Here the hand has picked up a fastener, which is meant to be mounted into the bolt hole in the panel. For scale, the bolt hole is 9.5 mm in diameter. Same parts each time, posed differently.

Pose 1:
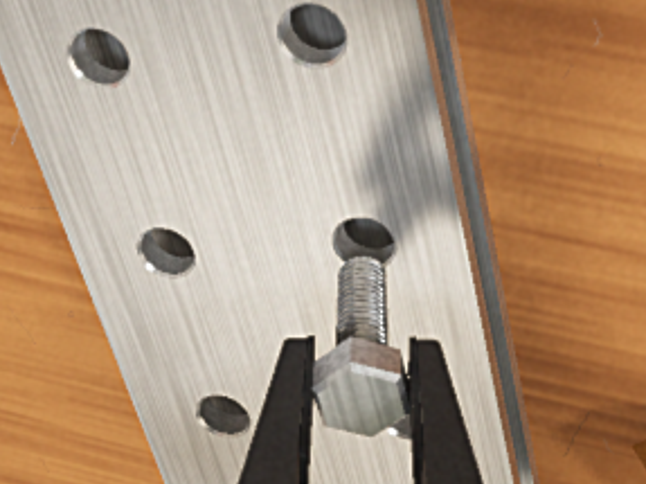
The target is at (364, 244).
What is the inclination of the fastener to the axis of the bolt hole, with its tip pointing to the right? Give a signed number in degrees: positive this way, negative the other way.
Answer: -12
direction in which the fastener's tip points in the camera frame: [0.02, -0.50, 0.86]
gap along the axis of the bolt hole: 2.8 mm

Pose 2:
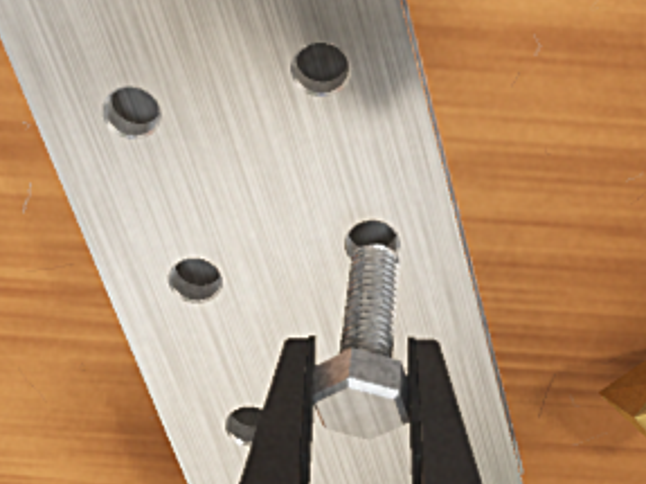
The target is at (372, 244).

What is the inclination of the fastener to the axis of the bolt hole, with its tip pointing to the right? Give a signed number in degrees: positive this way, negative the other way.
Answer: 5

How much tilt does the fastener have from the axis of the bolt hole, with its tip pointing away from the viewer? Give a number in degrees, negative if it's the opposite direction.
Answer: -15
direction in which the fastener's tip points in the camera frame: [0.10, -0.65, 0.75]
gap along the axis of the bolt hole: 29.7 mm

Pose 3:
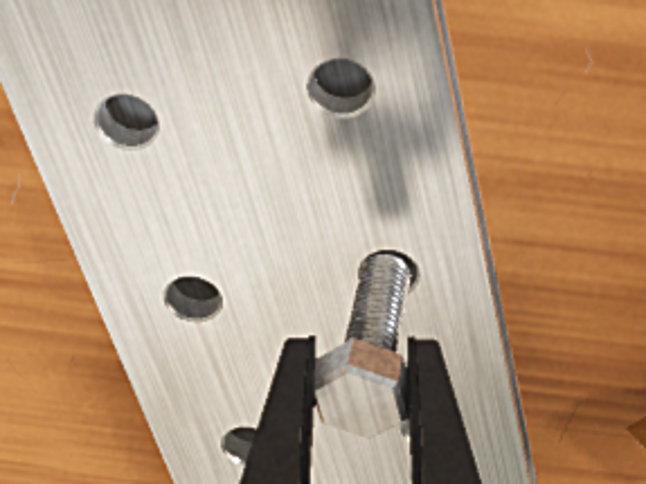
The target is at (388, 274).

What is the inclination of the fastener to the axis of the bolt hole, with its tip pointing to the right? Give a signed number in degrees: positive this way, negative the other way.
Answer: 5

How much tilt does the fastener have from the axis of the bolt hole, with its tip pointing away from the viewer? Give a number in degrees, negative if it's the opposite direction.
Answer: -2
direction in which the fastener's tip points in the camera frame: [0.17, -0.53, 0.83]
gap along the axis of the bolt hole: 9.1 mm

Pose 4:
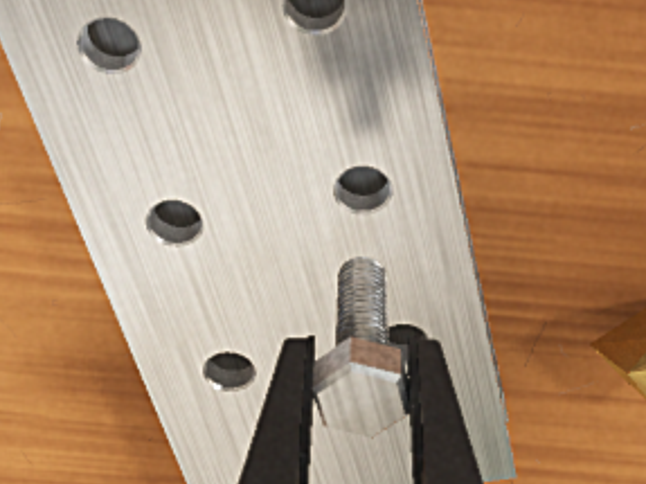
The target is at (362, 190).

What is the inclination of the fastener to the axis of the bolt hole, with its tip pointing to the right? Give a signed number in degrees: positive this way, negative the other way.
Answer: 0

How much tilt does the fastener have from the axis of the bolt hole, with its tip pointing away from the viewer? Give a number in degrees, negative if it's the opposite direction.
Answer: 0
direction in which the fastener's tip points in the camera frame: [0.02, -0.50, 0.86]
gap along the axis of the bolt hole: 23.5 mm

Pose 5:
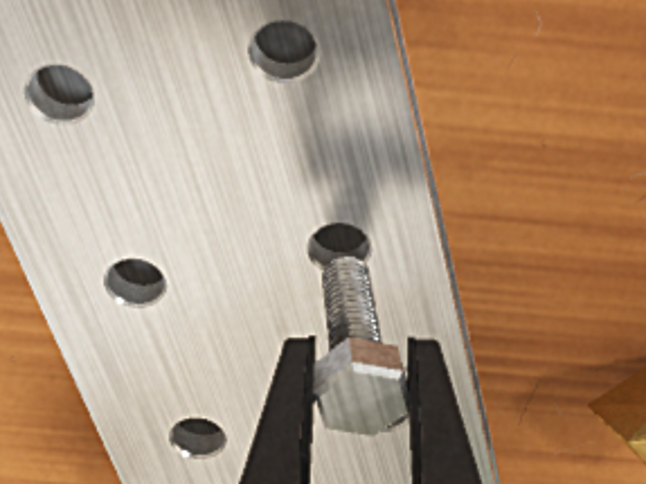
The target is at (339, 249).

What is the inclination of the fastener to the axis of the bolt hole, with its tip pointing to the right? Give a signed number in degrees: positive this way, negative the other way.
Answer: -6

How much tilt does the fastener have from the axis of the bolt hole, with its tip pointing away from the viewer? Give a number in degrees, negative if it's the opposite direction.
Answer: 0
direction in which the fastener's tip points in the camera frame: [-0.09, -0.50, 0.86]
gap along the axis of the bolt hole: 5.5 mm

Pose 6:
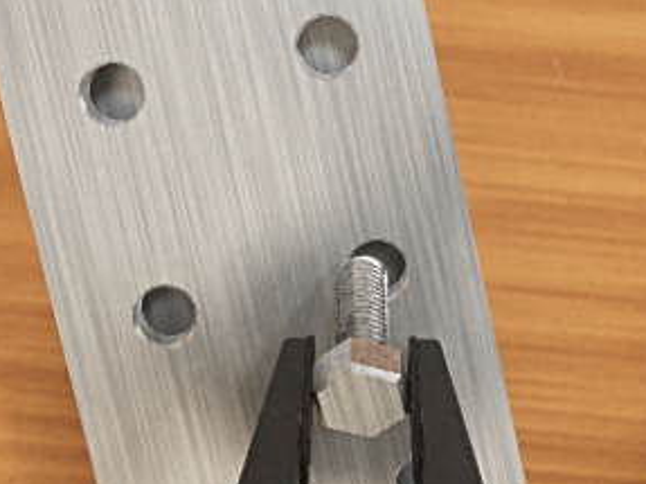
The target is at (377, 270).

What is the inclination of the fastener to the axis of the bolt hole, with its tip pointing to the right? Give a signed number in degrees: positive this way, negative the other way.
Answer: 1

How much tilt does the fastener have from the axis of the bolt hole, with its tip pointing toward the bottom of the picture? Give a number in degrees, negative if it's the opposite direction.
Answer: -25
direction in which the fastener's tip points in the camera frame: [0.02, -0.50, 0.86]

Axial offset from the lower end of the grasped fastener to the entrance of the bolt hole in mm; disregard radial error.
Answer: Hard to tell from nearly end-on: roughly 0 to 5 mm. A side view would settle it.

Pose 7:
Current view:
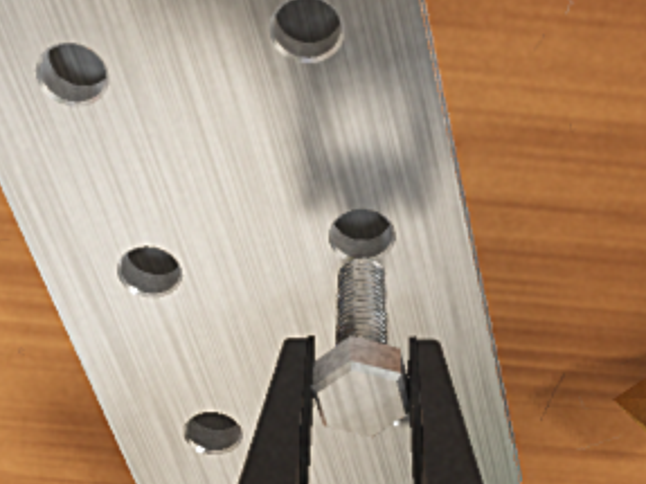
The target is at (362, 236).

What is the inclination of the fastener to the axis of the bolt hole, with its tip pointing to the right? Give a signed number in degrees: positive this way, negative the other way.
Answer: 0

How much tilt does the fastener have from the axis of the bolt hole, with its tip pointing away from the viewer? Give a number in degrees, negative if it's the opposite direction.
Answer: 1
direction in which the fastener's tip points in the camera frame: [0.02, -0.49, 0.87]
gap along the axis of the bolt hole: 1.2 mm

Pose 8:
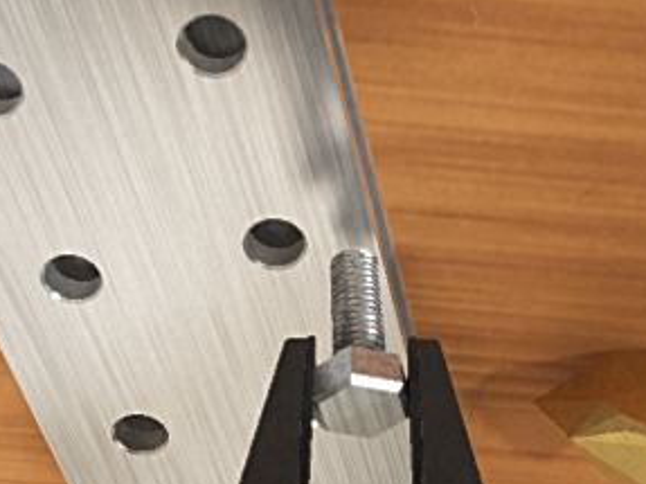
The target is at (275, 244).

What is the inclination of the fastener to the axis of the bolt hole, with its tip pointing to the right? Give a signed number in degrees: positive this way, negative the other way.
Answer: -3

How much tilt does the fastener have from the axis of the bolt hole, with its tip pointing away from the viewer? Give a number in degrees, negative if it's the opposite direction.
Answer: -7
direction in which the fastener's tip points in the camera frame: [-0.03, -0.61, 0.79]
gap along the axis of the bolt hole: 5.3 mm
